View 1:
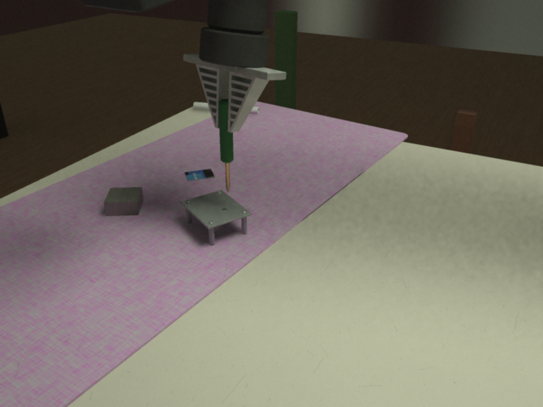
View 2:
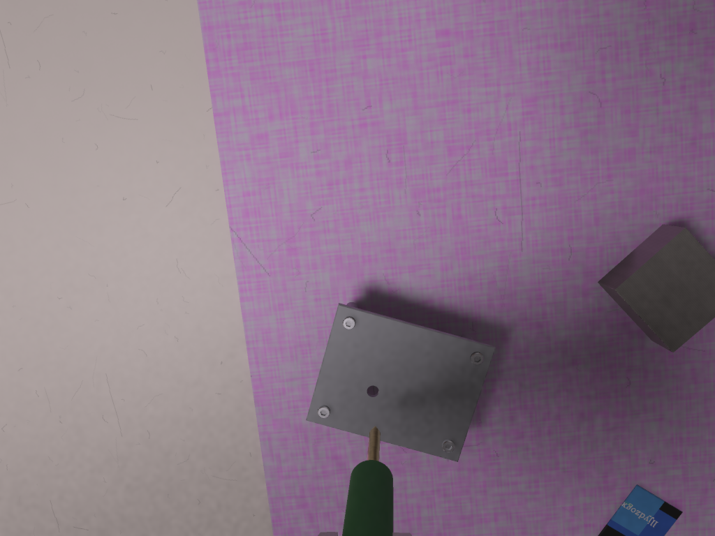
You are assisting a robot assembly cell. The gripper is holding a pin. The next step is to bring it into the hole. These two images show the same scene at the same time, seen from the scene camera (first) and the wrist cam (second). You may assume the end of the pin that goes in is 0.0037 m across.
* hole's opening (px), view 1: [224, 209]

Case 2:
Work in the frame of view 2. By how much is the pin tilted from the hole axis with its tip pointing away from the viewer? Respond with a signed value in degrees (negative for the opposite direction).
1
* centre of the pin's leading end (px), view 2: [375, 426]
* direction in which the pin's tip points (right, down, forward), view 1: [-0.01, 0.86, 0.51]
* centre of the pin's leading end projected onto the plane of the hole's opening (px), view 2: [375, 409]
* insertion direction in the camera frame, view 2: [0.03, -0.15, 0.99]

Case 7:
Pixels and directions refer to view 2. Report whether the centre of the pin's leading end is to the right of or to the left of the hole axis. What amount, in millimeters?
right, 0.8 mm

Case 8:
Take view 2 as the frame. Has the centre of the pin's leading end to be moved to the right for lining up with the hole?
no
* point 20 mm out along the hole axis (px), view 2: [372, 414]
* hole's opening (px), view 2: [372, 391]
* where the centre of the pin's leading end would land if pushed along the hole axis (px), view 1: [228, 206]
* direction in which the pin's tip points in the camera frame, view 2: [0.06, -0.14, 0.99]
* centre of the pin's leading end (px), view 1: [228, 192]
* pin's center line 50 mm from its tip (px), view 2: [369, 511]

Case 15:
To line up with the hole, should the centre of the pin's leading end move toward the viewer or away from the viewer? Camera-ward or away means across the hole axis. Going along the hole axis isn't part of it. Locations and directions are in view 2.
toward

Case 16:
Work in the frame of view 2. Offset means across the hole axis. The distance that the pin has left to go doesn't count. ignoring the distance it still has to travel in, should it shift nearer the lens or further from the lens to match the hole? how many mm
nearer the lens, 6.8 mm
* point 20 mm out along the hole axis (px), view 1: [223, 190]
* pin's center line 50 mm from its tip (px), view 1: [226, 144]
